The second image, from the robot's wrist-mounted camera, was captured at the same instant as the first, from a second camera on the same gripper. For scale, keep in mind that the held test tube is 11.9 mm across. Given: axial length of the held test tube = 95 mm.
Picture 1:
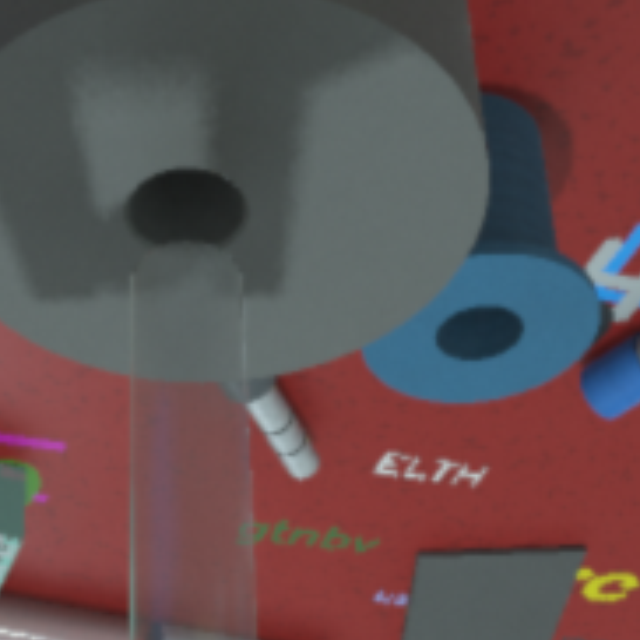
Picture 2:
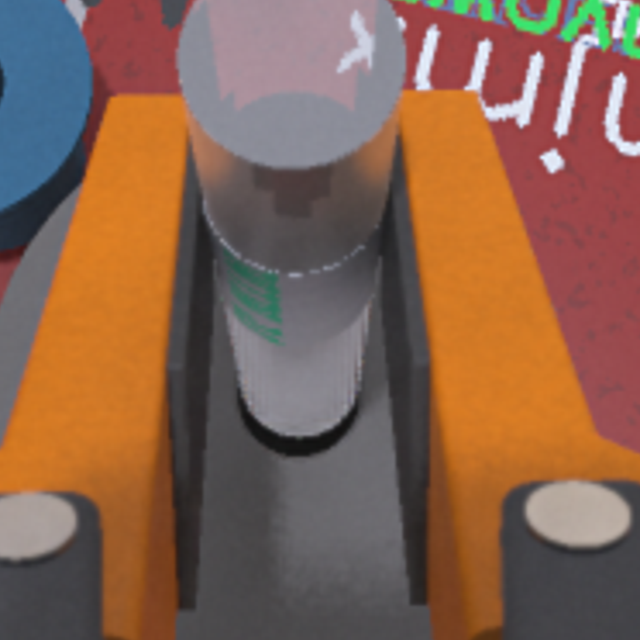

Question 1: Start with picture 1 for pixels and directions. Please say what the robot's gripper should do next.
It's lined up and straight, so push it straight in.
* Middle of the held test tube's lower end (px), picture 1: x=186, y=275
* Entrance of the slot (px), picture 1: x=186, y=214
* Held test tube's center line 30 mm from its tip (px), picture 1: x=191, y=520
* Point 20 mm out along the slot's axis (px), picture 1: x=189, y=365
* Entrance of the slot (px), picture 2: x=298, y=393
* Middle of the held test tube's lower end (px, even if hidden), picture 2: x=299, y=376
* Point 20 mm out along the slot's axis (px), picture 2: x=298, y=357
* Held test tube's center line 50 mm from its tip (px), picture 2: x=296, y=259
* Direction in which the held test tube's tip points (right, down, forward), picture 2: [0.00, 0.35, 0.94]
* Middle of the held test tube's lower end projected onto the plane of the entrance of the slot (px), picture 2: x=300, y=391
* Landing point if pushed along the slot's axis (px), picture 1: x=185, y=215
